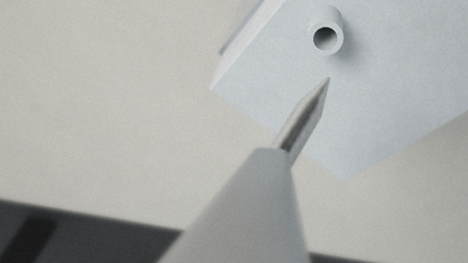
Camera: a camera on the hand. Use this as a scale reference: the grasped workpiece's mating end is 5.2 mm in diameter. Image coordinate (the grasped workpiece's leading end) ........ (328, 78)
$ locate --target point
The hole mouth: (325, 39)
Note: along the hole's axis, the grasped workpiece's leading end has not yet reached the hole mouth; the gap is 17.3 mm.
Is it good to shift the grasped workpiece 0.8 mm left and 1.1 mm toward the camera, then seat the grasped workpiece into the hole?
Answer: Not yet. That move goes the wrong way. Tilt the grasped workpiece's rear end 27° right and 22° toward the camera, pivoting on its tip. Move the grasped workpiece 0.8 mm left and 1.1 mm away from the camera. Then guide it straight in.
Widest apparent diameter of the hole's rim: 25 px
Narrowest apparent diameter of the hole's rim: 23 px
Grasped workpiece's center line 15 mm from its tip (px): (289, 143)
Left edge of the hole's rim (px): (313, 39)
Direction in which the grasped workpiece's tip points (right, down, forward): [0.49, -0.84, 0.25]
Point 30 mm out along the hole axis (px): (323, 127)
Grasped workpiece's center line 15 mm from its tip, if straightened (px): (328, 132)
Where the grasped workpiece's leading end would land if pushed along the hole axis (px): (329, 34)
